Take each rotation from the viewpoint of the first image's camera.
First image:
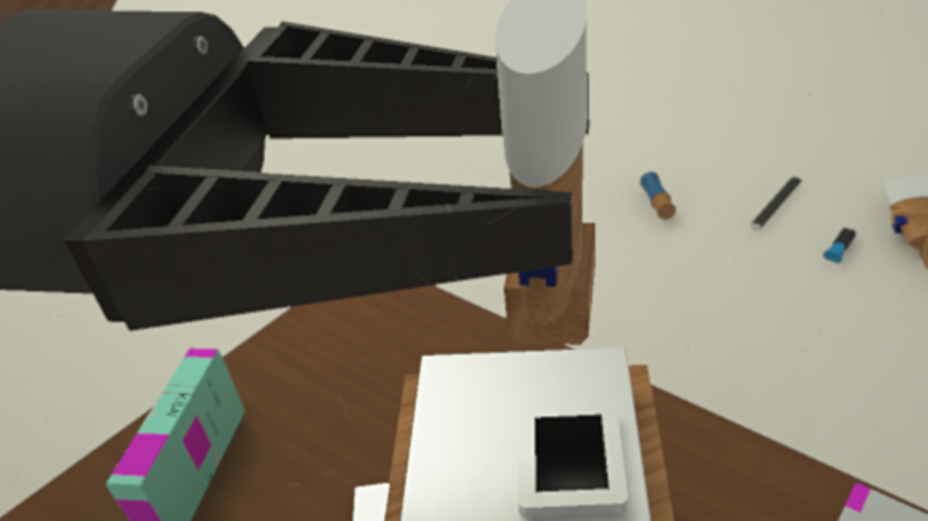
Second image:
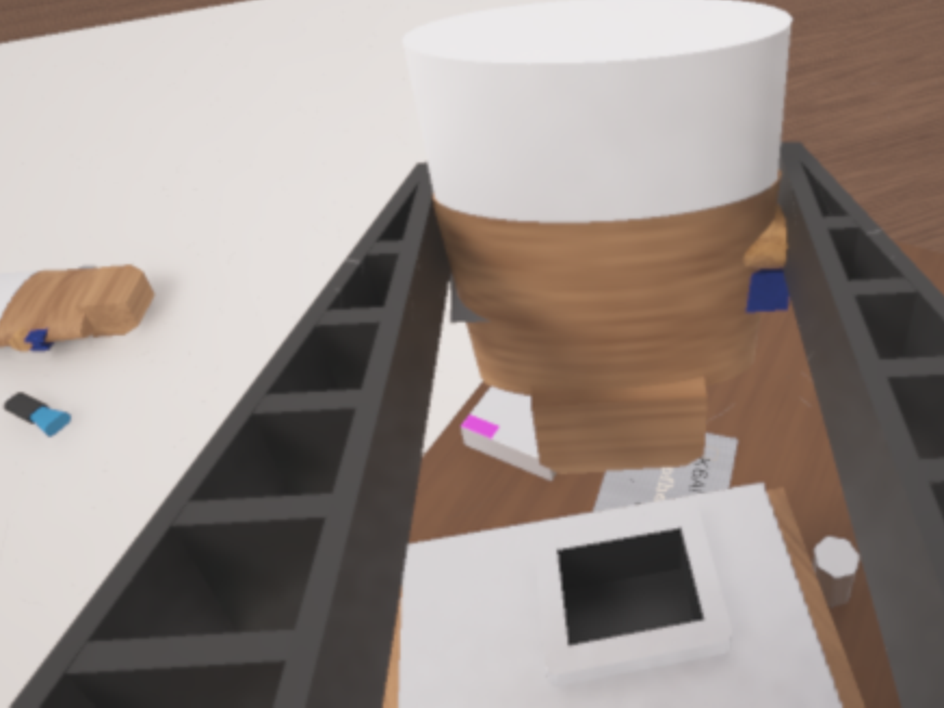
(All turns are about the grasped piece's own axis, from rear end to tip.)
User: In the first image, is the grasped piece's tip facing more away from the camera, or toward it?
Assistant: Away
